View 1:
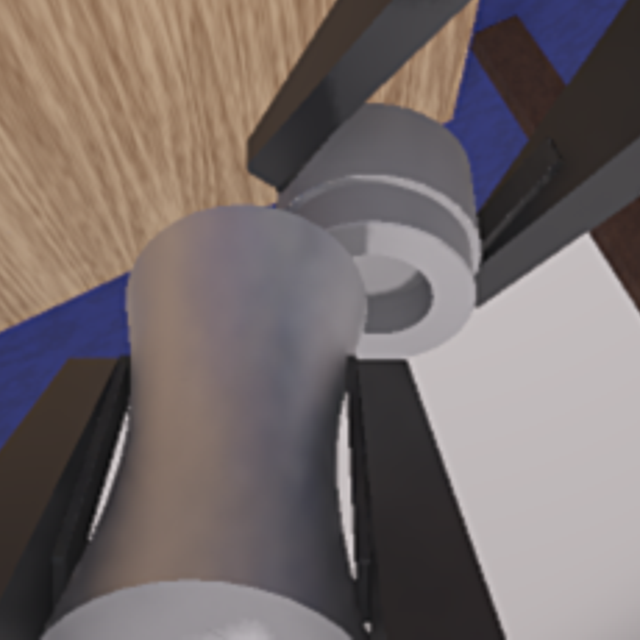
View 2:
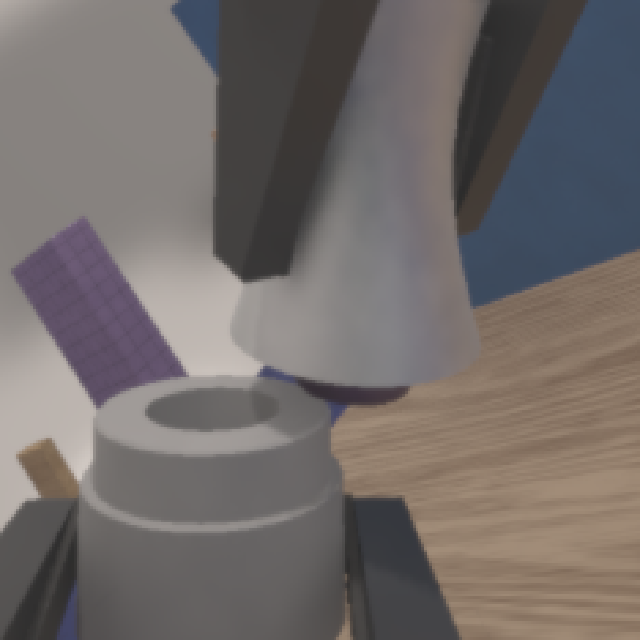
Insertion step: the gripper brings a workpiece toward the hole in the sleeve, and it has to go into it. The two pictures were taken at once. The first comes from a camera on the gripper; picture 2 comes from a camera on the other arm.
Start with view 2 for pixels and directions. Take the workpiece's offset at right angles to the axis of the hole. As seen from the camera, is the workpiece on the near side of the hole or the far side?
far
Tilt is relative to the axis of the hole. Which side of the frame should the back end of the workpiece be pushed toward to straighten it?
Left
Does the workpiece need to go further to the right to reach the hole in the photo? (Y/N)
N
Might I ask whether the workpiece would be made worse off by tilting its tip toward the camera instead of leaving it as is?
No
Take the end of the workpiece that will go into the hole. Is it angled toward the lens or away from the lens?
Away from the lens
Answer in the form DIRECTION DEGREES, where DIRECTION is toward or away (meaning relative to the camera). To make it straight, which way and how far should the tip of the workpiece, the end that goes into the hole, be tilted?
toward 8.0
